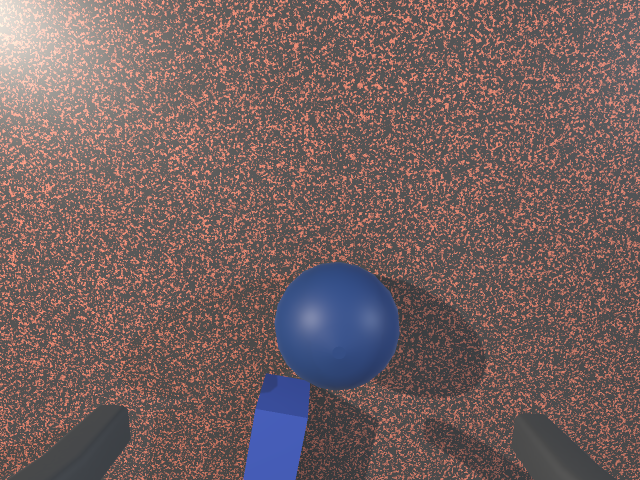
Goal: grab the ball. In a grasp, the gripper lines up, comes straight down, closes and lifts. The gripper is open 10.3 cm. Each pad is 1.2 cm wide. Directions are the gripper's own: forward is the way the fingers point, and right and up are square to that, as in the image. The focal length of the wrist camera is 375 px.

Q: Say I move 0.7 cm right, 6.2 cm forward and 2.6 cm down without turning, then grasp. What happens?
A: It slips out as the fingers close.

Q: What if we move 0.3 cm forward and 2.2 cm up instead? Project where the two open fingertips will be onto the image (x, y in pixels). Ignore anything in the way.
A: [127, 345] and [514, 352]

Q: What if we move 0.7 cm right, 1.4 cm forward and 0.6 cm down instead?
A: [175, 413] and [511, 420]

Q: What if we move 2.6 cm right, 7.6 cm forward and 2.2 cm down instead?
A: [267, 362] and [483, 367]

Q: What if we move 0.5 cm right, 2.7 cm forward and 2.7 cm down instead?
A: [187, 443] and [479, 450]

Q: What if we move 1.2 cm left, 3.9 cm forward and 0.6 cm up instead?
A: [151, 338] and [429, 344]

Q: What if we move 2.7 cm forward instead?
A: [170, 373] and [473, 379]

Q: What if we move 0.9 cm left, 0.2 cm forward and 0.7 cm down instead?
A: [102, 442] and [472, 450]
